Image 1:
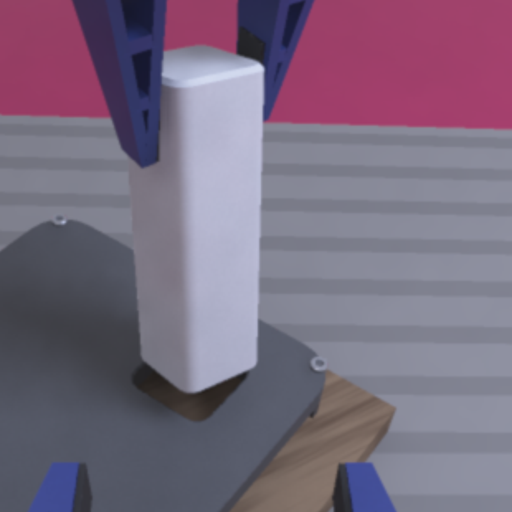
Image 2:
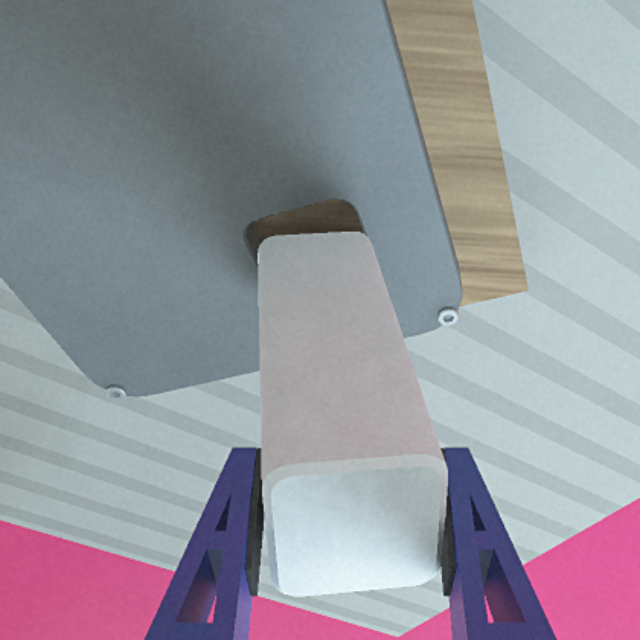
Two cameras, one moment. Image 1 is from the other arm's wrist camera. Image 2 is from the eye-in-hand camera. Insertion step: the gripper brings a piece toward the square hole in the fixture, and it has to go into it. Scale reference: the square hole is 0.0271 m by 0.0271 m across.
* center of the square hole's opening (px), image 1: [190, 374]
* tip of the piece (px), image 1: [198, 362]
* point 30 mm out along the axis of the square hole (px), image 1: [194, 303]
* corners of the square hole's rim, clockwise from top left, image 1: [126, 379], [181, 327], [253, 368], [199, 425]
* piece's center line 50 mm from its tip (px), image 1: [194, 199]
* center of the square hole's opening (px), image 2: [313, 256]
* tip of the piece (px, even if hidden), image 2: [316, 283]
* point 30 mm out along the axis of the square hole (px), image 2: [308, 343]
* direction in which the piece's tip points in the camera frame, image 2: [-0.11, -0.54, 0.83]
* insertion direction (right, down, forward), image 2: [0.00, -0.74, 0.67]
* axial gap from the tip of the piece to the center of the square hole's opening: 7.4 mm
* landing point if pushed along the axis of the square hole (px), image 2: [317, 263]
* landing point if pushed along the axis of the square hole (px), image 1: [197, 378]
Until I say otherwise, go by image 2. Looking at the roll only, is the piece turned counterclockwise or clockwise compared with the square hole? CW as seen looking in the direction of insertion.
clockwise
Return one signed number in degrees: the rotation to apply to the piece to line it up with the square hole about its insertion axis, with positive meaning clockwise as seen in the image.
-18
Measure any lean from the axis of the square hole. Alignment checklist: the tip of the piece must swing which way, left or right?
right
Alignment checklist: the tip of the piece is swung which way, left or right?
left
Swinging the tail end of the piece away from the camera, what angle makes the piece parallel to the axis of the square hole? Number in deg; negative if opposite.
+15
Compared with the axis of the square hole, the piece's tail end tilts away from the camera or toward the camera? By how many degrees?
toward, 15 degrees
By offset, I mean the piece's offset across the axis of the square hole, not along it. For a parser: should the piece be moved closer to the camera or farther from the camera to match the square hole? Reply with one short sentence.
It should be moved closer to the camera.
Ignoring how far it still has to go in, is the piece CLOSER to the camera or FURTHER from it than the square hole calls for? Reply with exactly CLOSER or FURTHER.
FURTHER
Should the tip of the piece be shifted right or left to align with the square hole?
left
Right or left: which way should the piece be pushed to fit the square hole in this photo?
It should be pushed to the left.
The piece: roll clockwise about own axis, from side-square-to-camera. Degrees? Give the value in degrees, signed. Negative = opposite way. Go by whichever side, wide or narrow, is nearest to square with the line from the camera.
+6
